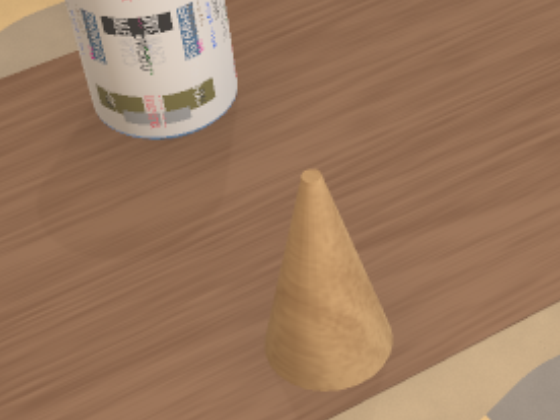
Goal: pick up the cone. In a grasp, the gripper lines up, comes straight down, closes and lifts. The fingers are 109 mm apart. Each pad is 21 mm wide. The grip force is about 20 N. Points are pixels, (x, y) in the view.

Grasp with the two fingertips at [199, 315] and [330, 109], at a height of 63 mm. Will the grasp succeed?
No.
